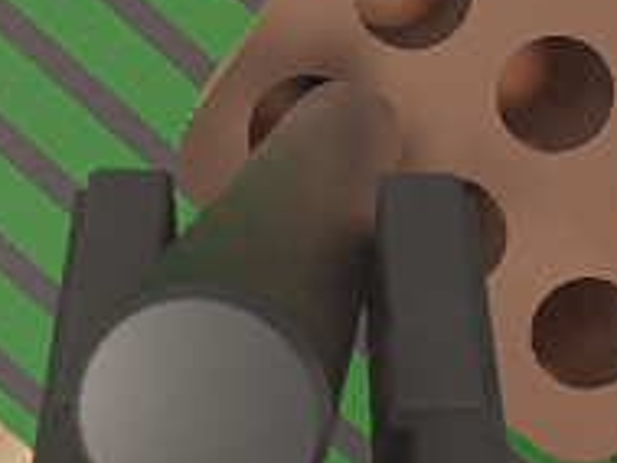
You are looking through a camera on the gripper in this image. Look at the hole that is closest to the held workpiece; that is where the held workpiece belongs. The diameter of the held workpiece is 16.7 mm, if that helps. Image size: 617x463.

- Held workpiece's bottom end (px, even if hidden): (343, 138)
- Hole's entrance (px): (307, 133)
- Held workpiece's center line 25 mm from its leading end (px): (324, 175)
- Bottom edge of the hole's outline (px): (307, 192)
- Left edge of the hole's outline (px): (247, 134)
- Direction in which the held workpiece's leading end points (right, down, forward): [0.13, -0.11, 0.99]
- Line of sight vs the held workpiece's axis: 12 degrees
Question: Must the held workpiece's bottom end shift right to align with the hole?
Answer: No
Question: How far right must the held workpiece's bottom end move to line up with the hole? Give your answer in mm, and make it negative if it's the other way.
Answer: -5.1
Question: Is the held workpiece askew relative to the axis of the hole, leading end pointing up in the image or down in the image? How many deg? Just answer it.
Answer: 0 degrees
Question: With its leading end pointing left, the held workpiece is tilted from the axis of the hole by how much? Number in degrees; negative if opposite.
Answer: -8
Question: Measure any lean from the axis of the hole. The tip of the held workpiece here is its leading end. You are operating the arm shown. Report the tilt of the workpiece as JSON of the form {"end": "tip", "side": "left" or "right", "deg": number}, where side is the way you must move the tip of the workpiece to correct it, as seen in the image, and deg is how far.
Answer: {"end": "tip", "side": "left", "deg": 8}
